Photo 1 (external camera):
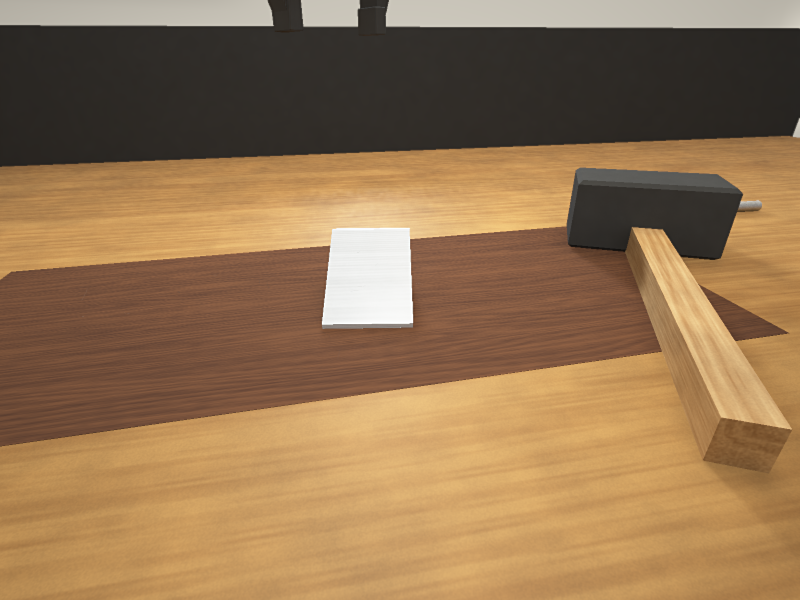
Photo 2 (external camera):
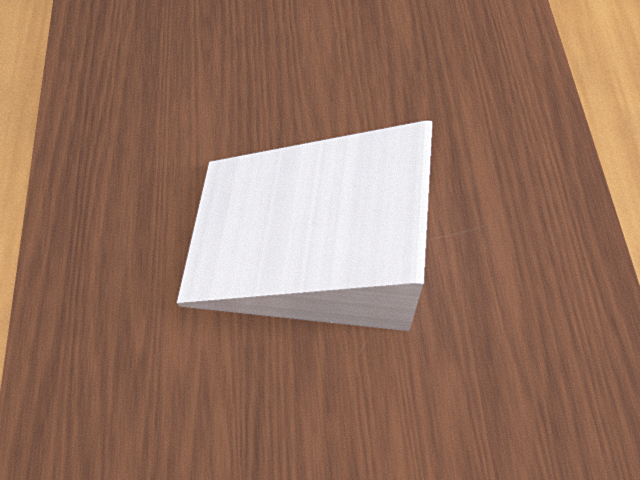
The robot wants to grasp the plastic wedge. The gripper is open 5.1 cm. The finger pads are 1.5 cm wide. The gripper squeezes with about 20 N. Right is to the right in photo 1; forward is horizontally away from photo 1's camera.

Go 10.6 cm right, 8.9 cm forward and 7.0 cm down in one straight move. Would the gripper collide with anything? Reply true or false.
false
